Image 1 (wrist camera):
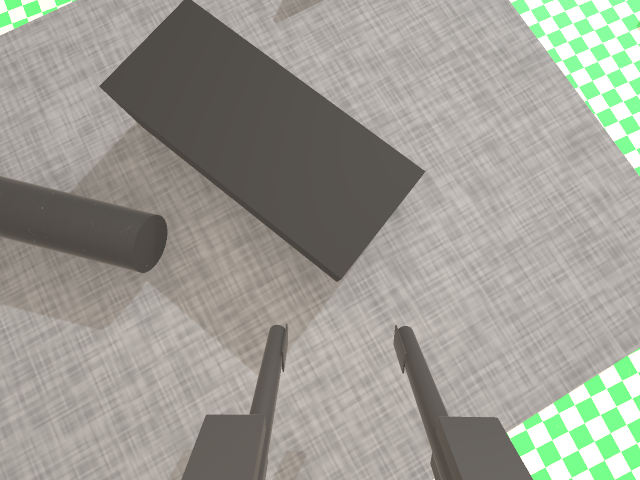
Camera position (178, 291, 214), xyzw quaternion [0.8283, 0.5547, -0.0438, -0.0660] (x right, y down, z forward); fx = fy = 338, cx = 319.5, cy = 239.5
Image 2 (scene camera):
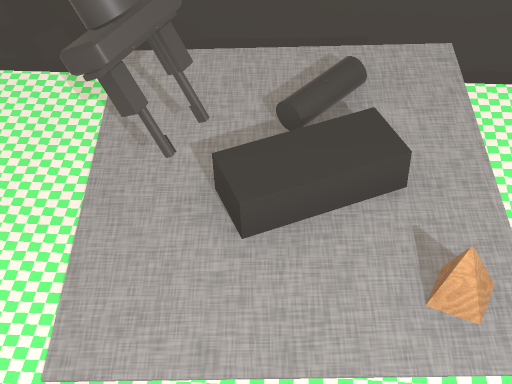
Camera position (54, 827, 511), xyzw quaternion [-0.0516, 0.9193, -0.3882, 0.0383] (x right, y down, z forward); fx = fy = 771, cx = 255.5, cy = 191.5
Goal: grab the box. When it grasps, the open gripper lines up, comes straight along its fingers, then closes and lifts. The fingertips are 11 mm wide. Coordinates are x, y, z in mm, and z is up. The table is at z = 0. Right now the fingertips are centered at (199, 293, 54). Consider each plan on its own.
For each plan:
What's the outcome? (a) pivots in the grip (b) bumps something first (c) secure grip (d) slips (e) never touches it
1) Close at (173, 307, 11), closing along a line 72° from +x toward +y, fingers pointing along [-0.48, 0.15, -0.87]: d
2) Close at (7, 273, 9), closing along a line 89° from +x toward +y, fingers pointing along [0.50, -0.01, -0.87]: d
